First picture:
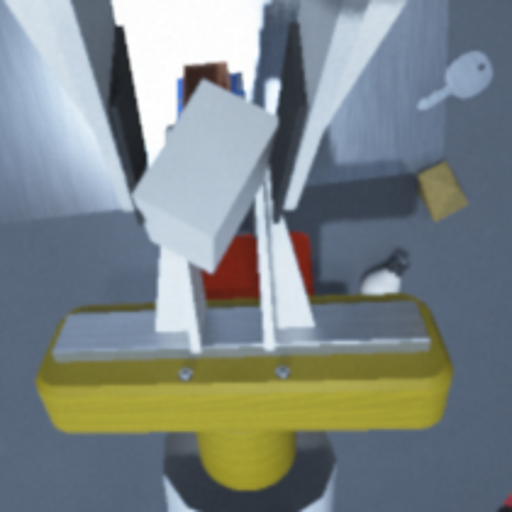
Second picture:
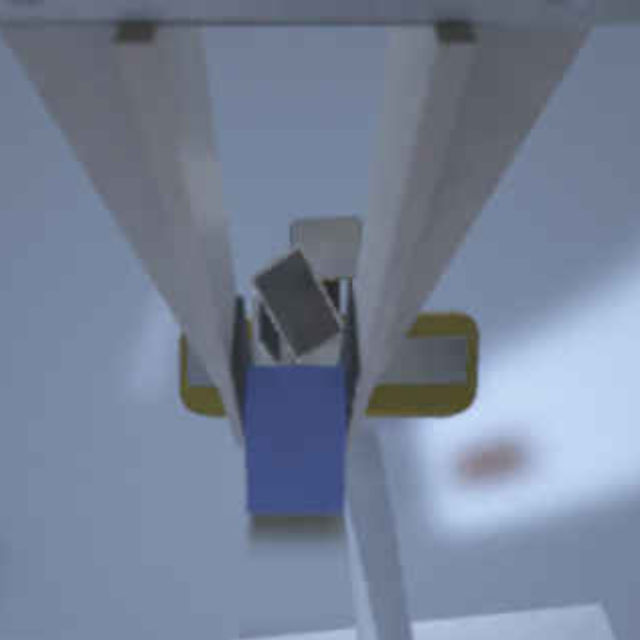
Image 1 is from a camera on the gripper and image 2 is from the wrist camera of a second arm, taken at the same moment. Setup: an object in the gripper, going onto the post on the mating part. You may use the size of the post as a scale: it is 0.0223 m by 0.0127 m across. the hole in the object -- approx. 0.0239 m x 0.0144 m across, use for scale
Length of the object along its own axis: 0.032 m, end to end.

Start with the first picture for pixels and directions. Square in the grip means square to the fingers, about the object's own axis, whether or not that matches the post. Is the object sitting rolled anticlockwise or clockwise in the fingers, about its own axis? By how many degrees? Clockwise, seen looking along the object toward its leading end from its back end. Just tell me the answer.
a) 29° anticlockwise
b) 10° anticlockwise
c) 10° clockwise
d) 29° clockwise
d

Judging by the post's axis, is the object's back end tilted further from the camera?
no

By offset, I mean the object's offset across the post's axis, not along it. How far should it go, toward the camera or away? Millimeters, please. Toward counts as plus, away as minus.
-32 mm

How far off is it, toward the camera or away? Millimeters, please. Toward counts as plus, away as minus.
+32 mm

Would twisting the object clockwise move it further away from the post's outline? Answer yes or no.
Yes

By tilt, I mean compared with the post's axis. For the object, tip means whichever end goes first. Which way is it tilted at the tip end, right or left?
left

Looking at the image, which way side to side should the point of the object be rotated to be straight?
Right

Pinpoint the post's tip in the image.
(205, 97)

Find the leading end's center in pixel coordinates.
(208, 211)

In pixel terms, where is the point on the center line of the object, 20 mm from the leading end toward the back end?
(208, 180)

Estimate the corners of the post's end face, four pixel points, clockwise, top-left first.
(181, 63), (228, 59), (230, 133), (181, 137)

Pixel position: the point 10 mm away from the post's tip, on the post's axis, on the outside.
(199, 74)

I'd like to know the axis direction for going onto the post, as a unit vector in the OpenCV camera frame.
[0.13, 0.28, 0.95]

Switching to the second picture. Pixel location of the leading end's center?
(298, 305)

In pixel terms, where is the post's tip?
(295, 426)

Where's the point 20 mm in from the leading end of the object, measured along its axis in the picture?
(305, 312)

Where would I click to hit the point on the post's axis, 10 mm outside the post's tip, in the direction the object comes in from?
(295, 424)

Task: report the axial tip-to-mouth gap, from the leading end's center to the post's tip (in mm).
2

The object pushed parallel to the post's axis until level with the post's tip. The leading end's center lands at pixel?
(298, 303)

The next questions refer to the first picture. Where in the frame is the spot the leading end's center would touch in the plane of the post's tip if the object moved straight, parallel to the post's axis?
(209, 214)
